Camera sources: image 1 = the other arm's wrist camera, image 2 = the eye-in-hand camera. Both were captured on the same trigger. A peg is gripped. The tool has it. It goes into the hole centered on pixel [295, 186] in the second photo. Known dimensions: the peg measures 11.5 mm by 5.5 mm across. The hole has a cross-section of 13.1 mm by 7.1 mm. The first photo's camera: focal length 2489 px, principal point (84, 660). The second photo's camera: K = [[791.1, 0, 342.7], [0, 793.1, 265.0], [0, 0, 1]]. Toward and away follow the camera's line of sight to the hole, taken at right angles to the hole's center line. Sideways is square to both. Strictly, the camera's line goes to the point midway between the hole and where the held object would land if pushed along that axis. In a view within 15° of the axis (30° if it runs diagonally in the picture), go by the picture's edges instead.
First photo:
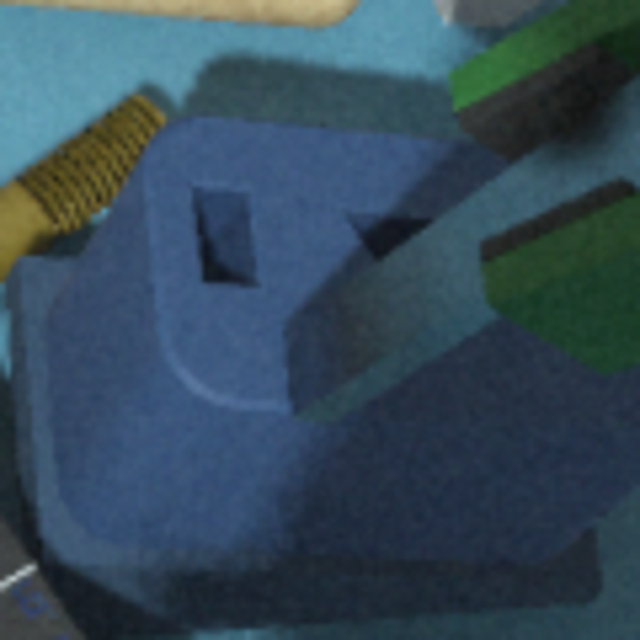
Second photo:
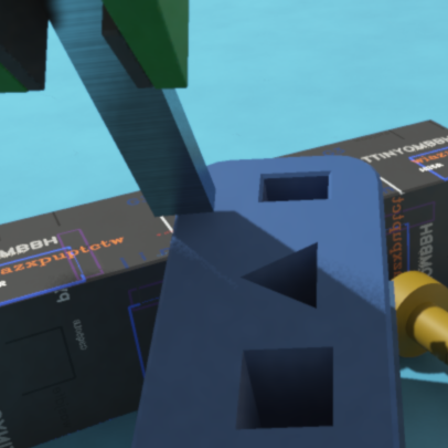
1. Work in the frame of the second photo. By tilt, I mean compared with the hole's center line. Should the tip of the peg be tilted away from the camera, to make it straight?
No

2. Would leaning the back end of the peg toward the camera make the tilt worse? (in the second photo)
Yes

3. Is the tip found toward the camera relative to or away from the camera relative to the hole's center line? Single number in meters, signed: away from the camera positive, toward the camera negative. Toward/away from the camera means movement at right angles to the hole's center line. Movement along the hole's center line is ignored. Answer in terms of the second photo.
-0.002

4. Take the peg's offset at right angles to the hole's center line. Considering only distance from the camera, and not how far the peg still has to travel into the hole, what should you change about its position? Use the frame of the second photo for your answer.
Move it farther from the camera

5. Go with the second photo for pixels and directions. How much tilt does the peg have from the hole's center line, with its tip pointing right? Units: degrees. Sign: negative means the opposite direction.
5.8

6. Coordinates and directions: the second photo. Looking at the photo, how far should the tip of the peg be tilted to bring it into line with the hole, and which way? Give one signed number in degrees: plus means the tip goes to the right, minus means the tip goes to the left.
-5.8°

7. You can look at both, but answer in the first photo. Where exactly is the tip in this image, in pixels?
(305, 378)

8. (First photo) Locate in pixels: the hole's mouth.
(227, 233)

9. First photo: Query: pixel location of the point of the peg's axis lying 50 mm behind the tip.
(568, 200)

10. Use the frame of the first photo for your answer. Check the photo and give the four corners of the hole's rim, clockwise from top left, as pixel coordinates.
(195, 184), (249, 189), (260, 283), (205, 279)

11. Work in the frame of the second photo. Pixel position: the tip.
(185, 203)

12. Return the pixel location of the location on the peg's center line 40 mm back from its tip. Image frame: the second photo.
(110, 43)

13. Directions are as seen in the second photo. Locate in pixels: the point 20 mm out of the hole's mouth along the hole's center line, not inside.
(284, 102)

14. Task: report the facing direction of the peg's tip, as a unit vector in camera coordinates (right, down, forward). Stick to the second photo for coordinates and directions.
[0.11, 0.53, 0.84]

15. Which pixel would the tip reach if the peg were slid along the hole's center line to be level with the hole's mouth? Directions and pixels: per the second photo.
(188, 214)

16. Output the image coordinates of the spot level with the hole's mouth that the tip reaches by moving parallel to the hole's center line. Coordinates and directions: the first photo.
(296, 388)

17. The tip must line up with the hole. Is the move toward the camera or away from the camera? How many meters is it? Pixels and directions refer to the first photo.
Away, 0.012 m

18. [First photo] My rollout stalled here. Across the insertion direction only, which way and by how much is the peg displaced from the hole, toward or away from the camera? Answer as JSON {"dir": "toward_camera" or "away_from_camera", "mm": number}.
{"dir": "toward_camera", "mm": 12}

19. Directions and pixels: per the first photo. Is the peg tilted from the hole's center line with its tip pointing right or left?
Left
